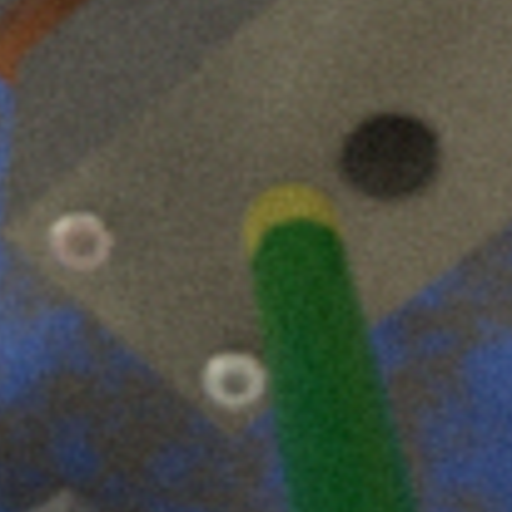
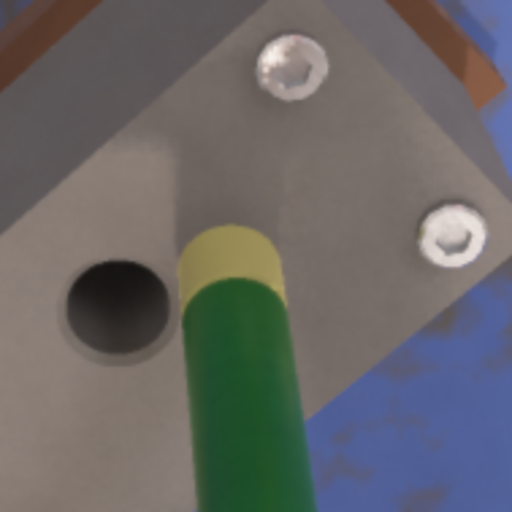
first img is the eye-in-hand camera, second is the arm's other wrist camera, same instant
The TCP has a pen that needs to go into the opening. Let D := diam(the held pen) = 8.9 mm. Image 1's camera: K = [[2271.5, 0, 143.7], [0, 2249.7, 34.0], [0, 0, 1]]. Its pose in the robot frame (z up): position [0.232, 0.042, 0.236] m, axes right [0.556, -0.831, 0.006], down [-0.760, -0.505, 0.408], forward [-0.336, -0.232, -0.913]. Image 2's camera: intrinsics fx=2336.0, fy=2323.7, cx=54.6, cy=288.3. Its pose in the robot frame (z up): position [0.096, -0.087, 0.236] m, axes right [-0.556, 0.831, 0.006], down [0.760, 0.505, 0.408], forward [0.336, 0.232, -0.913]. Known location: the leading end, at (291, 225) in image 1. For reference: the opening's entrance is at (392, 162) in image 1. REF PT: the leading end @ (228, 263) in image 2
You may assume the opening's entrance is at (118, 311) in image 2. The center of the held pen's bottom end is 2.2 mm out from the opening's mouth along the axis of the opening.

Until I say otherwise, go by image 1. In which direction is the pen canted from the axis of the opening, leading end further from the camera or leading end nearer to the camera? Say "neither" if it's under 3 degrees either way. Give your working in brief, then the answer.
If it were straight, the pen would be seen about 29° from end-on
It's seen about 21° from end-on
Its tail end leans 29 - 21 = 8° nearer to the camera, so its leading end points further from the camera
Answer: Further
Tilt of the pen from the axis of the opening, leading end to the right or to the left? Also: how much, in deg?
Left, 2 degrees
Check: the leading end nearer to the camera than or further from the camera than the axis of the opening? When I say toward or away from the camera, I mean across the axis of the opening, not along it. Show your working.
Image 1: leading end at (291, 225), opening at (392, 162)
Image 2: leading end at (228, 263), opening at (118, 311)
Let g be the gap along the axis, d the offset away from image 1's camera, and s the offset to the right in image 1
s ≈ -10.3 mm
In image 1 it looks 3.8 mm out along the axis: 0.47 g + 0.88 d + 0.05 s = 3.8
In image 2 it looks -3.5 mm out along the axis: 0.42 g - 0.9 d + 0.1 s = -3.5
Solving: g = 2.2 mm, d = 3.8 mm
Answer: Further
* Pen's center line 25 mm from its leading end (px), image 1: (314, 332)
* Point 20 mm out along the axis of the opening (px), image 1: (417, 268)
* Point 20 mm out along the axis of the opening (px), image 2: (126, 414)
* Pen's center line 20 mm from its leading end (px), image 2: (243, 393)
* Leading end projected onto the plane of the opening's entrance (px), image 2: (226, 253)
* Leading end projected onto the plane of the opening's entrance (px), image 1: (289, 214)
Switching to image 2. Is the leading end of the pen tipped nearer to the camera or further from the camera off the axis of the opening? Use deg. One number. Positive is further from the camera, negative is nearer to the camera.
-8
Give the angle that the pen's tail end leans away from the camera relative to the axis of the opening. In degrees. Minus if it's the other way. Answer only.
8
